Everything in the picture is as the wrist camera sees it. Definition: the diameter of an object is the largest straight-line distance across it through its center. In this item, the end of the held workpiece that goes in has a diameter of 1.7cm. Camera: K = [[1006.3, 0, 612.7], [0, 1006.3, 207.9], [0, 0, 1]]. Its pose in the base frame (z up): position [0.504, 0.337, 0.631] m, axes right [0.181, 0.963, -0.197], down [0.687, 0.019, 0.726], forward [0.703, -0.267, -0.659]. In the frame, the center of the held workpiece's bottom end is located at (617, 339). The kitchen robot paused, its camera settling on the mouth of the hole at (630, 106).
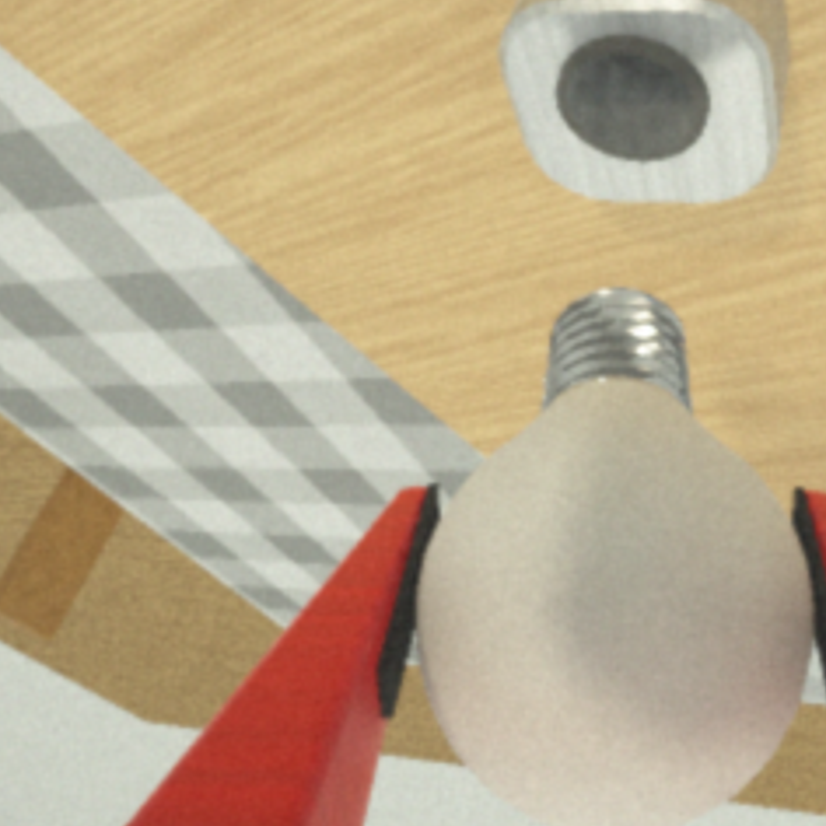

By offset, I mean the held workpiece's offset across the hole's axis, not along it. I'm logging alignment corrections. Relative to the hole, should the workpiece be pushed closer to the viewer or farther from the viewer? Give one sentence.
It should be pushed closer to the viewer.

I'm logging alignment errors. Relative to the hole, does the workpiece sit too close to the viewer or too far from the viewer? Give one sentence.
It sits too far from the viewer.

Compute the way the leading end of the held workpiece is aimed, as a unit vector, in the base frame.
[0.24, -0.23, -0.94]

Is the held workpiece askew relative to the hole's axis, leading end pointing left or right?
left

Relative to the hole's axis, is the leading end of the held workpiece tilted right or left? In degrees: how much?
left, 8 degrees

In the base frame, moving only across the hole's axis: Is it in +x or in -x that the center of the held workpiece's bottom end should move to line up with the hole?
-x

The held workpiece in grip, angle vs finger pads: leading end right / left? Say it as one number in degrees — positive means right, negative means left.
0

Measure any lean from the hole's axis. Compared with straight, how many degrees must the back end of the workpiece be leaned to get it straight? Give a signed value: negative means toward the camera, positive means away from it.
+18°

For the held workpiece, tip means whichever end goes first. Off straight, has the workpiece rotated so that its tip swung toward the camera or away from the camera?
Away from the camera

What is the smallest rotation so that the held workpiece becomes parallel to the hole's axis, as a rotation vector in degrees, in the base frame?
[13, 14, 0]

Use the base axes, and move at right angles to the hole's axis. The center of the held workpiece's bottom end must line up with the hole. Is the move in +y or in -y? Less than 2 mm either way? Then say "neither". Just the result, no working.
-y

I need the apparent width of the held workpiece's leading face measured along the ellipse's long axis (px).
126 px

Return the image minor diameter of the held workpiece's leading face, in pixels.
98 px

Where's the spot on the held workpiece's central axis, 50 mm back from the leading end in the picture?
(613, 738)

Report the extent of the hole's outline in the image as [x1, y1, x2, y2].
[567, 54, 695, 152]

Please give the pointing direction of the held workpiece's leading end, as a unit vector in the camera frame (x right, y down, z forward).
[0.01, -0.53, 0.85]

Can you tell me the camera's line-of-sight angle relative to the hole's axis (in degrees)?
43 degrees

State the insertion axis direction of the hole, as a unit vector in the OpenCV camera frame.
[0.20, -0.73, 0.66]

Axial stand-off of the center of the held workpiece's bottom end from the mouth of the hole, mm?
32.1 mm

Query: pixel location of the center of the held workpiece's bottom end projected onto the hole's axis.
(579, 288)

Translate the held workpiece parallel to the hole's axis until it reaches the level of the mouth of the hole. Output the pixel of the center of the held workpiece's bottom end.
(661, 157)
